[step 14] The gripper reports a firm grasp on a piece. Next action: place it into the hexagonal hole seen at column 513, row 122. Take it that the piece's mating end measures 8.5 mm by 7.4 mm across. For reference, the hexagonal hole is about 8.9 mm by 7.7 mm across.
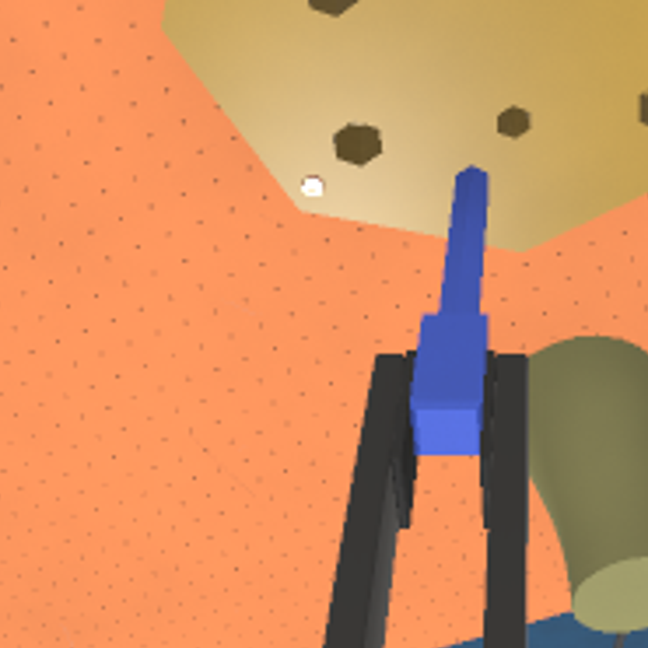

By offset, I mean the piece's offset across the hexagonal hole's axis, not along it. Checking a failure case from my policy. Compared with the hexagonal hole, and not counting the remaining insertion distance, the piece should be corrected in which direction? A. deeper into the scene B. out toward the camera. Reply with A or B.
B

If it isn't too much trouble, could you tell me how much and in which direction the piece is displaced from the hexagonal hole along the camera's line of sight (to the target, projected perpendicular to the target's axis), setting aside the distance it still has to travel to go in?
9.8 mm away from the camera

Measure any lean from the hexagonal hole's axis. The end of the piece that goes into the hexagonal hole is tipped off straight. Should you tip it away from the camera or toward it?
toward

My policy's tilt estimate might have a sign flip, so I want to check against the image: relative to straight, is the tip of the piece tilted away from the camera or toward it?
The tip is tilted away from the camera.

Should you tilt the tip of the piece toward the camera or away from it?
toward

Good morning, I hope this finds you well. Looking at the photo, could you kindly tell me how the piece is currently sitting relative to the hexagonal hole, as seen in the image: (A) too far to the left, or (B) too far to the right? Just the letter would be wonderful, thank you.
A

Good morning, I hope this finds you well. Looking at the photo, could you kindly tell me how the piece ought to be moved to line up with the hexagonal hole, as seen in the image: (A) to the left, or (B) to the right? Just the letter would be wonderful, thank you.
B

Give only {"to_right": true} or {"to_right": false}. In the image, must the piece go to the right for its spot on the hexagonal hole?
{"to_right": true}

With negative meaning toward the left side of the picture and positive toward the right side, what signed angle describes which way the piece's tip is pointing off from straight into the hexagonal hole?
+8°

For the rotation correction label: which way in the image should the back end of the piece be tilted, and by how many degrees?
Right, 8°
